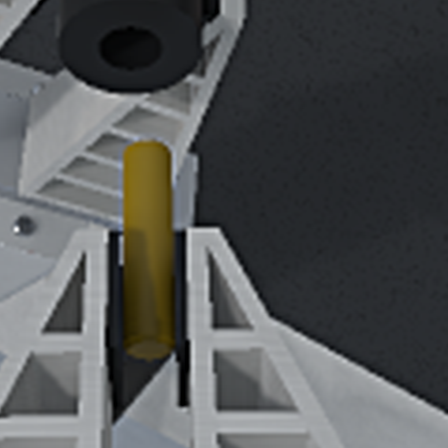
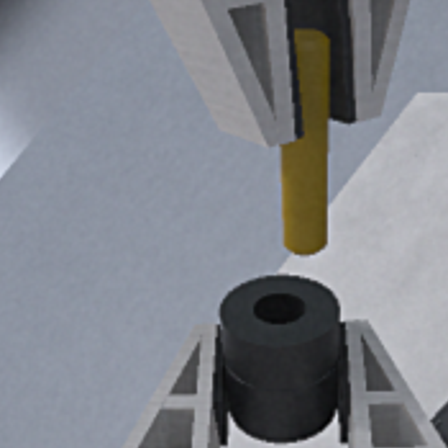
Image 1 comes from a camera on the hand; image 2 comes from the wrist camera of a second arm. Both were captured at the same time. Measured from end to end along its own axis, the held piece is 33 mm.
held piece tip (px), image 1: (147, 150)
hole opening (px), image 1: (130, 49)
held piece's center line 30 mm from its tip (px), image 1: (149, 332)
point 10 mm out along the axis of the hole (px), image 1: (130, 102)
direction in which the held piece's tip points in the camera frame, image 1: [-0.01, -0.89, 0.46]
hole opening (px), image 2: (279, 308)
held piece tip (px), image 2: (305, 246)
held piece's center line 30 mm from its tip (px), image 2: (302, 56)
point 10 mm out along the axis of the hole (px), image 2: (277, 260)
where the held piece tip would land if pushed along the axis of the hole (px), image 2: (306, 319)
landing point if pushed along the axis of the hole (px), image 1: (146, 72)
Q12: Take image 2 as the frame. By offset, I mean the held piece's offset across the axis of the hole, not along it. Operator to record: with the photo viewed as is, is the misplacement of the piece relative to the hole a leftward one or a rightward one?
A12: Rightward
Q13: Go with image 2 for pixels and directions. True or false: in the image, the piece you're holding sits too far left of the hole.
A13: False
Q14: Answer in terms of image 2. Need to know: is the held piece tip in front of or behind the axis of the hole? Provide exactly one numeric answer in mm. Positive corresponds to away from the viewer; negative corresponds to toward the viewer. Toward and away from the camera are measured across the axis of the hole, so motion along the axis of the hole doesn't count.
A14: -3.5
